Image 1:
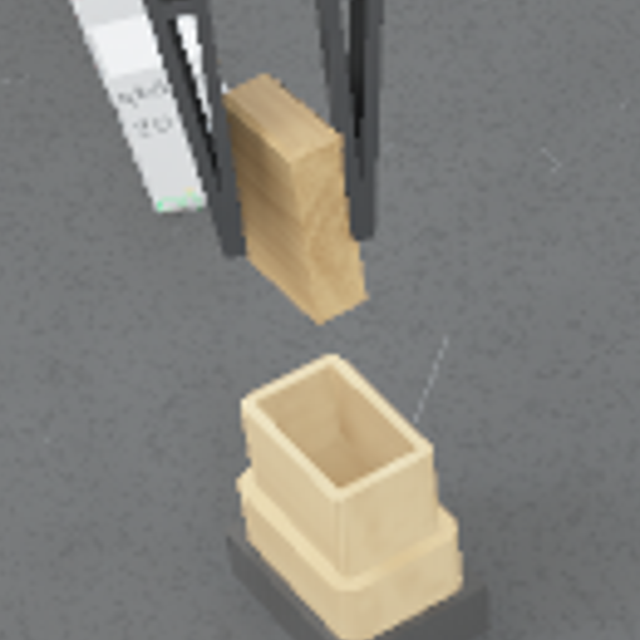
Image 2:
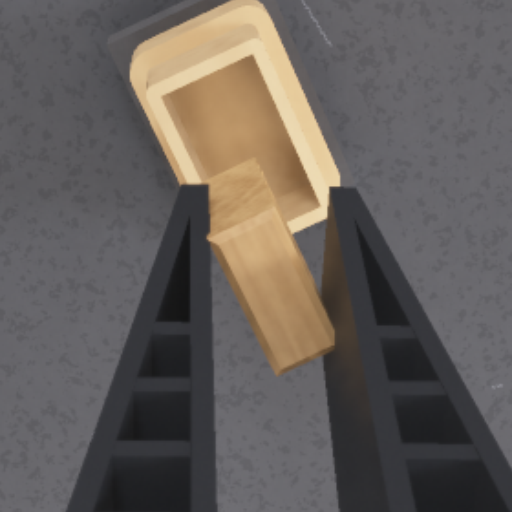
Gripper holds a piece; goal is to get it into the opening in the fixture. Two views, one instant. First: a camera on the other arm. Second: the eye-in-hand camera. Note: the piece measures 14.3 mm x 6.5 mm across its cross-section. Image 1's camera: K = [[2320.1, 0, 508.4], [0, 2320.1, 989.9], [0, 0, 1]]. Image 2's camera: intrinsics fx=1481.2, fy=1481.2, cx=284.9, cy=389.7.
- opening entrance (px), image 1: [335, 425]
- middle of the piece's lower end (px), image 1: [308, 284]
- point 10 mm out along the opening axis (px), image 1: [325, 359]
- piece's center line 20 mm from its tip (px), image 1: [282, 135]
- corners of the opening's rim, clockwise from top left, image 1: [253, 403], [331, 363], [418, 449], [339, 490]
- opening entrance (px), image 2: [242, 152]
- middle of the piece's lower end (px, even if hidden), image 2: [255, 231]
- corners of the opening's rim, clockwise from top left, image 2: [160, 96], [252, 53], [321, 206], [232, 247]
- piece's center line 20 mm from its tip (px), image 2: [273, 286]
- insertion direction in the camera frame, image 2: [-0.08, -0.36, 0.93]
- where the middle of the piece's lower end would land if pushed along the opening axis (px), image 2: [246, 191]
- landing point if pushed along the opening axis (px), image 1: [325, 401]

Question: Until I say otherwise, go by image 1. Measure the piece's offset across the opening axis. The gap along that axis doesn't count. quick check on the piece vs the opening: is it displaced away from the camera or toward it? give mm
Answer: away from the camera, 4.4 mm

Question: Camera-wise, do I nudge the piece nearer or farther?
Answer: nearer

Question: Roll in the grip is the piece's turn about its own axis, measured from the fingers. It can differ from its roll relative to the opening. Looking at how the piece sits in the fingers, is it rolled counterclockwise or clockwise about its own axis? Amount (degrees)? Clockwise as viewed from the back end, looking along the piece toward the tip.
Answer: counterclockwise, 27°

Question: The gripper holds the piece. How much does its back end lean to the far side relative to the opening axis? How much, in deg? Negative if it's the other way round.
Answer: -1

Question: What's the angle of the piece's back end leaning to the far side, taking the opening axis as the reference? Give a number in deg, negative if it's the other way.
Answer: -1
